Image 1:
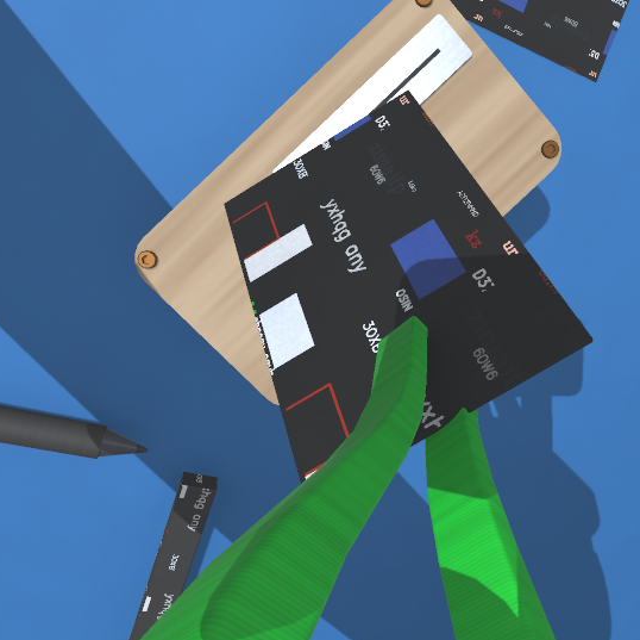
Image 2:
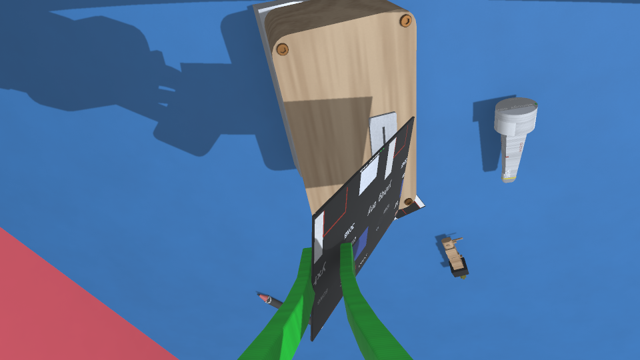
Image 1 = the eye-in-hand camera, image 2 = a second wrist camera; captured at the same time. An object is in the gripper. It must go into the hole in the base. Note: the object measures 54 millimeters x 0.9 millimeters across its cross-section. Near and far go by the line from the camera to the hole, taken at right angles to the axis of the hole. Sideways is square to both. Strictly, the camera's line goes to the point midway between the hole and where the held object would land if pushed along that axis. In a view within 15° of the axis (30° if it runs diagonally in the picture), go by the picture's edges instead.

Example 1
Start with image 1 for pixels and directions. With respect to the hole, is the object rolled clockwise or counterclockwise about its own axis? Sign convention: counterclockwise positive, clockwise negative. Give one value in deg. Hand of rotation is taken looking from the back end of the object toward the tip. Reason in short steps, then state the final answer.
Across its tip, its midline runs from (229, 201) to (404, 93)
Matched to the hole, that would run from (241, 212) to (395, 79)
So it's rolled about 10° clockwise
So: -10

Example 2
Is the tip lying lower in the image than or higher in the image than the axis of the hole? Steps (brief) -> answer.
Tip at (315, 148), hole at (372, 112)
Gap along the axis ≈ 31.8 mm
Pushed straight in, it lands at (324, 161)
Its miss has a component of 49.5 px down in the image
Scale that way ≈ 3.46 px/mm
Offset = 49.5 / 3.46 = 14.3 mm
So: Lower

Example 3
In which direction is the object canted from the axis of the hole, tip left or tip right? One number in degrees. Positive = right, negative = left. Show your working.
Tip at (315, 148)
50 mm back along its center line: (379, 279)
If it were straight, that would be at (292, 110)
The difference has a component of 79.3 px right
At about 5.48 px/mm, that's 79.3 / 5.48 = 14.5 mm
Its back end leans asin(14.5 / 50) = 17° that way, so its tip points left
So: -17

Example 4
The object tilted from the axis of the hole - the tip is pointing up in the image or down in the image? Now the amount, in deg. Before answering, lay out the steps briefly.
Tip at (315, 148)
50 mm back along its center line: (379, 279)
If it were straight, that would be at (292, 110)
The difference has a component of 164.7 px down in the image
At about 5.54 px/mm, that's 164.7 / 5.54 = 29.7 mm
Its back end leans asin(29.7 / 50) = 36° that way, so its tip points up in the image
So: Up, 36 degrees

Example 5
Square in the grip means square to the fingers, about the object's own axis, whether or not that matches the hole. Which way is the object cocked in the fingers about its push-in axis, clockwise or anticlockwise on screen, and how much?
clockwise, 14°

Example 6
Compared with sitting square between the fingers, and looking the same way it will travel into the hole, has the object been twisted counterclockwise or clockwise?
clockwise

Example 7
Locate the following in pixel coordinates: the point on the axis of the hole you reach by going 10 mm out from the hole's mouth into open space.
(373, 106)

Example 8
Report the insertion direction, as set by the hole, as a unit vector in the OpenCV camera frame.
[-0.11, -0.15, 0.98]

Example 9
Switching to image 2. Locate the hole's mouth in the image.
(386, 166)

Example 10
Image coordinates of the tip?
(404, 168)

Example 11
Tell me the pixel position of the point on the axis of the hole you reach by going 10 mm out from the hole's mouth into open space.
(391, 176)

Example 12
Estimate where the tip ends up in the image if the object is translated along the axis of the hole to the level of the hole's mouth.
(383, 137)
